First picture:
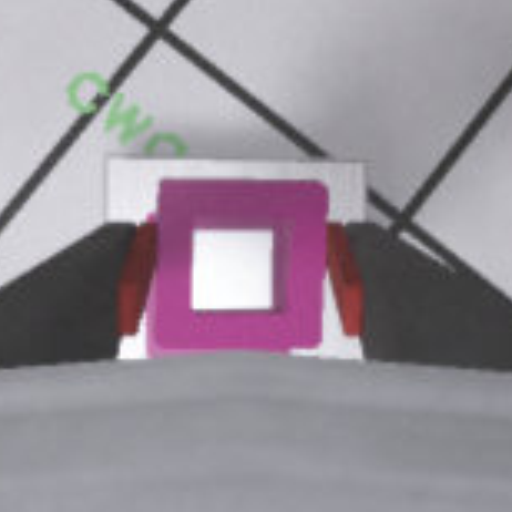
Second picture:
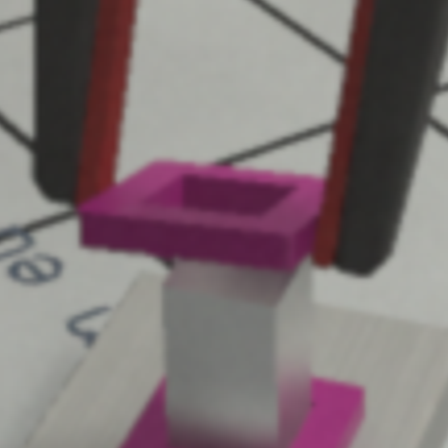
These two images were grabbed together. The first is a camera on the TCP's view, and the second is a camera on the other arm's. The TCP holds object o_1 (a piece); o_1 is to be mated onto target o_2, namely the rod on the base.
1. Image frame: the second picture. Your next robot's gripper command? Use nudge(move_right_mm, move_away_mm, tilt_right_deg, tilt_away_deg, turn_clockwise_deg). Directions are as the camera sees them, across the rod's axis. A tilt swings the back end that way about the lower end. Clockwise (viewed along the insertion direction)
nudge(1.8, 1.2, -1, -16, 0)
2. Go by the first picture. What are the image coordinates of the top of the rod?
(226, 275)
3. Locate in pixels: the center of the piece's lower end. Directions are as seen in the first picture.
(238, 260)
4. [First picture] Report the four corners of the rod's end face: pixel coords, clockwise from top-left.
(182, 230), (271, 231), (271, 320), (181, 319)
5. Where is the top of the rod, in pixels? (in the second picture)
(237, 265)
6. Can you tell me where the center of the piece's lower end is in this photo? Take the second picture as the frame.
(220, 232)
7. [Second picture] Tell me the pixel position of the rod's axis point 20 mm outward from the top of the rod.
(234, 99)
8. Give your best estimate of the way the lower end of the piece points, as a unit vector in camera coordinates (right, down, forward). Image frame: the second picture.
[-0.04, 0.90, 0.44]
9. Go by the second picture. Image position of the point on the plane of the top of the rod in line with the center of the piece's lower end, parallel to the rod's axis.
(221, 271)
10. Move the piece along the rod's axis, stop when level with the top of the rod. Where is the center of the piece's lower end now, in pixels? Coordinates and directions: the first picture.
(235, 263)
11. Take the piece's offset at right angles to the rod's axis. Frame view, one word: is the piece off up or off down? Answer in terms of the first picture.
up
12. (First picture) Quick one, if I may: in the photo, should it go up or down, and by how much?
Down, 1.7 mm
